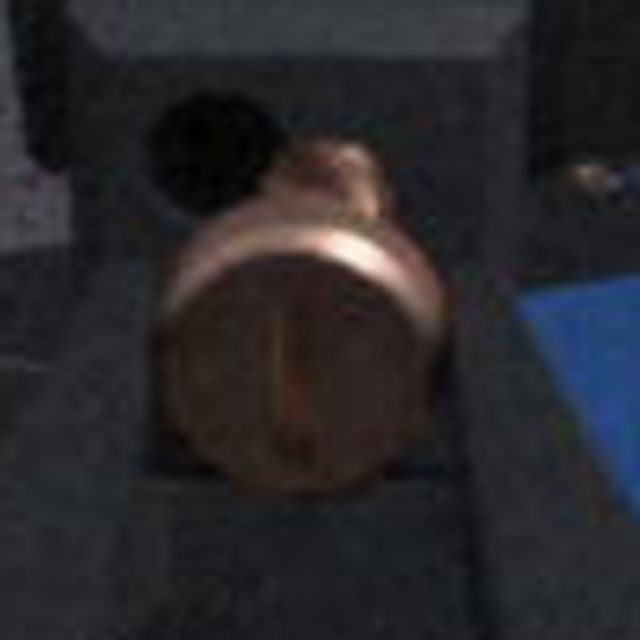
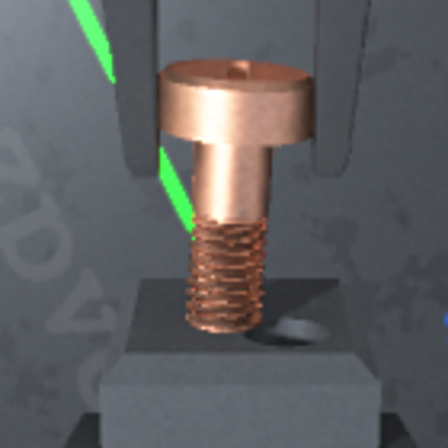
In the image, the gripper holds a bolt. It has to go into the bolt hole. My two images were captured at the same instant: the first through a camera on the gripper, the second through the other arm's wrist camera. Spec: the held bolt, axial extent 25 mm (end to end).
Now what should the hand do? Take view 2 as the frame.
Tilt the bolt's back end 3.5° left, pivoting on its leading end. Move the bolt 6.3 mm right and 2.2 mm toward the camera. Then slide it straight in.
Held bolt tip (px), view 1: (324, 202)
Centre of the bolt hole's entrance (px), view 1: (217, 162)
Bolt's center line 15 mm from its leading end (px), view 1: (308, 296)
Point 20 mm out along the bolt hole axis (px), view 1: (206, 289)
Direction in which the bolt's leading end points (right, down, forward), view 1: [0.07, -0.38, 0.92]
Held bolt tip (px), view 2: (223, 321)
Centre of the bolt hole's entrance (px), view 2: (285, 332)
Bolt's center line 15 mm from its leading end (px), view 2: (232, 177)
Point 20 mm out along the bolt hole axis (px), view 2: (287, 134)
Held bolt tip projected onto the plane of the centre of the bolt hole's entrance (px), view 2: (223, 325)
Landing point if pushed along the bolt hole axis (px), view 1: (324, 200)

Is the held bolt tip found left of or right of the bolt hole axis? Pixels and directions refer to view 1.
Right

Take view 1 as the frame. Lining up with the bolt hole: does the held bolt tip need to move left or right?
Left
